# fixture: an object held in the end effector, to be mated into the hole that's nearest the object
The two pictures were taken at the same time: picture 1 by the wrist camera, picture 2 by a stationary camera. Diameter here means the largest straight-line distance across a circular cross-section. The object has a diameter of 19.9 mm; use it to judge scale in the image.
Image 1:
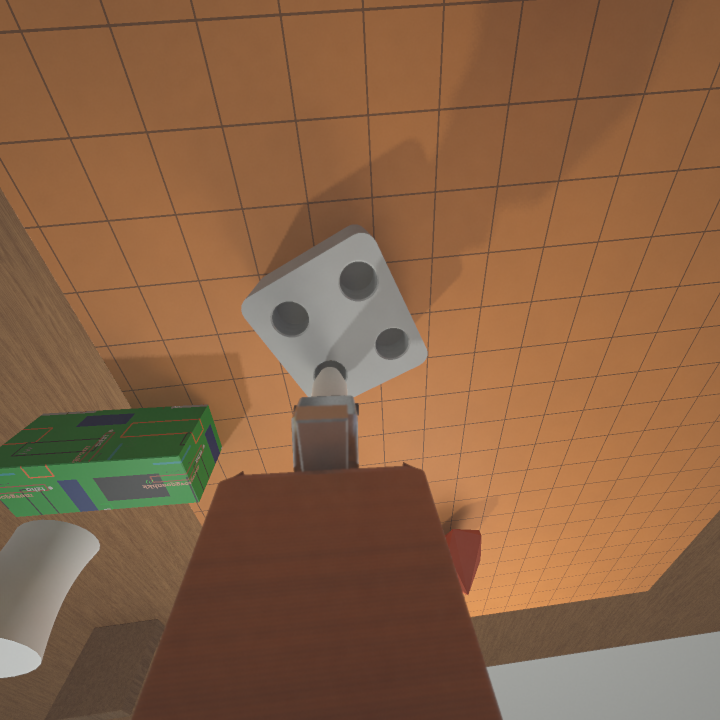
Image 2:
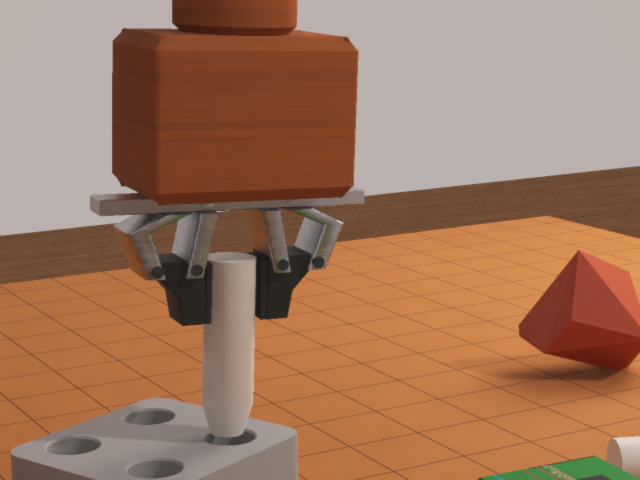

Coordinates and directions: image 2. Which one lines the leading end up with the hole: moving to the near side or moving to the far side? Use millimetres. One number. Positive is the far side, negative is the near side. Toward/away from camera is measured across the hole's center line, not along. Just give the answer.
+0.7
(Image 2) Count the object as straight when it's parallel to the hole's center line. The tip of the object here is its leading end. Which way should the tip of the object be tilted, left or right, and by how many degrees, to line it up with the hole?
Right, 2 degrees
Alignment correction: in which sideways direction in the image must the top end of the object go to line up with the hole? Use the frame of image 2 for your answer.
Left
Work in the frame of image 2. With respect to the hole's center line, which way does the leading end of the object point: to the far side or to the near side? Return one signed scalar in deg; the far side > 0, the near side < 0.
-1
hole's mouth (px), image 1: (330, 375)
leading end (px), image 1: (329, 375)
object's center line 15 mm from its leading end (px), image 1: (329, 390)
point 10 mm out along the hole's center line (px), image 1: (330, 384)
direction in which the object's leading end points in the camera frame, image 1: [-0.08, -0.53, 0.84]
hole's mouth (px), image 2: (229, 436)
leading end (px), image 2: (226, 432)
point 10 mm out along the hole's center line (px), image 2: (228, 411)
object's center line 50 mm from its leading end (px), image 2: (229, 307)
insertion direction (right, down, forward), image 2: [0.01, 0.98, 0.20]
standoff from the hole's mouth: 2.0 mm
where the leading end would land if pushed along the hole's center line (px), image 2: (226, 437)
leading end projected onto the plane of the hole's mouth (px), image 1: (329, 373)
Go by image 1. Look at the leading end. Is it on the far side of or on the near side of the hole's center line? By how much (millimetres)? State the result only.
near side, 1.2 mm
